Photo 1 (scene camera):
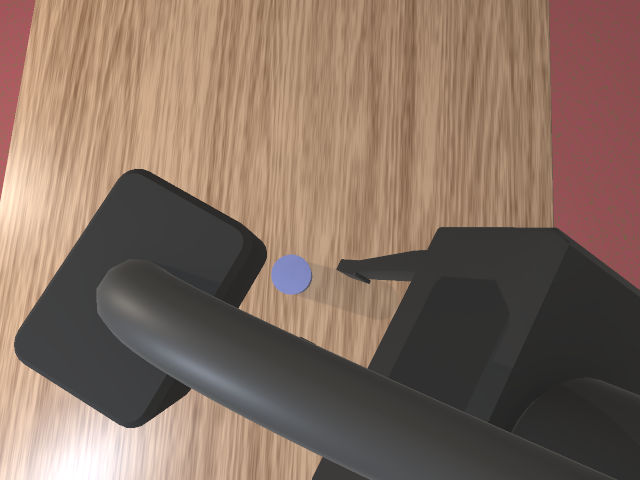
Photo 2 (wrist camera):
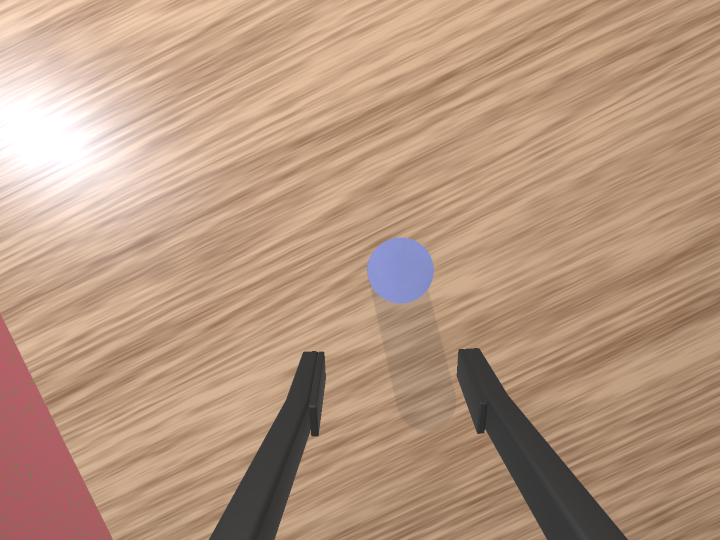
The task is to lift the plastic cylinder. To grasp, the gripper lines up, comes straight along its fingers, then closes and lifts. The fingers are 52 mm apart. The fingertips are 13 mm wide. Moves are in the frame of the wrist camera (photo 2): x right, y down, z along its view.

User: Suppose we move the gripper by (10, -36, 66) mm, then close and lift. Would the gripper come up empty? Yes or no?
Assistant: No

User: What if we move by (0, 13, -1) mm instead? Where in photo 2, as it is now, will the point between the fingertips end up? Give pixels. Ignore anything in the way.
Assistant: (391, 397)

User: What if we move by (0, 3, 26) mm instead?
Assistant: (387, 358)

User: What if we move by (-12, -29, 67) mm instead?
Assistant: (360, 284)

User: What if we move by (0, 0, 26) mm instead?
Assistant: (387, 351)

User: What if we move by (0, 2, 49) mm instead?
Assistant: (384, 346)

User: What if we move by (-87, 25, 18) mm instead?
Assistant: (189, 412)

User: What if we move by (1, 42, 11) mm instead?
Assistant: (392, 457)

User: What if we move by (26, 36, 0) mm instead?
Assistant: (456, 455)
